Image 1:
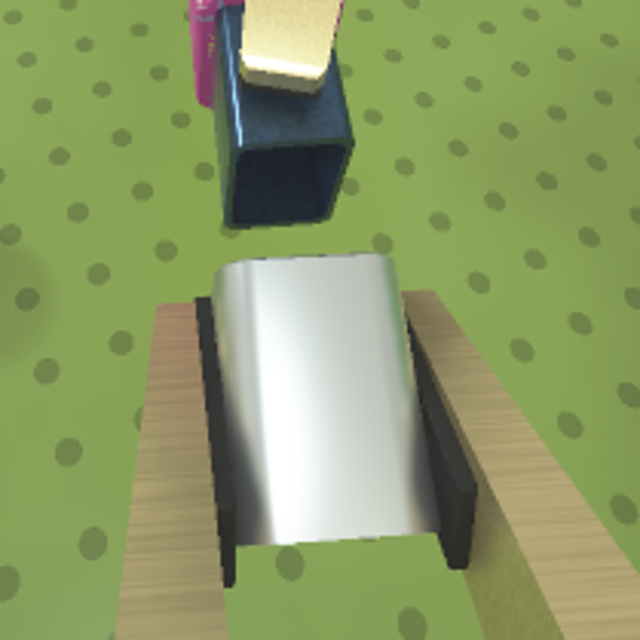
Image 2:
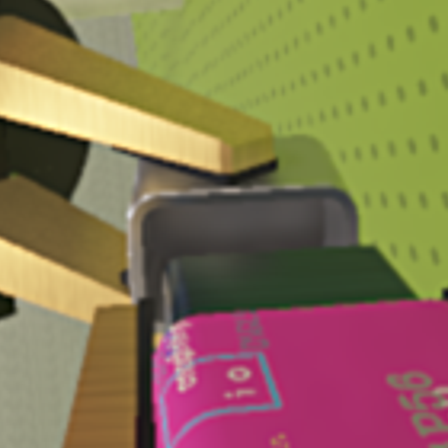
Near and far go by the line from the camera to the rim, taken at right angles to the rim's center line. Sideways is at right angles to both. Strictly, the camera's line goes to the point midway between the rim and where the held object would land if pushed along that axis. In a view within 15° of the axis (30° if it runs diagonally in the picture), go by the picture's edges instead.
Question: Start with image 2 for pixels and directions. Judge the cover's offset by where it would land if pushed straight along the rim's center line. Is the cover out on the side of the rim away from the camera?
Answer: No

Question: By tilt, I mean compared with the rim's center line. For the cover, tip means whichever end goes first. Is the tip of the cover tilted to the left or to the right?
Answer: The tip is tilted to the left.

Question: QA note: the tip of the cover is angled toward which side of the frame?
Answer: Left

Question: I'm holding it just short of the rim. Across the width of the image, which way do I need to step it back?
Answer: To the right.
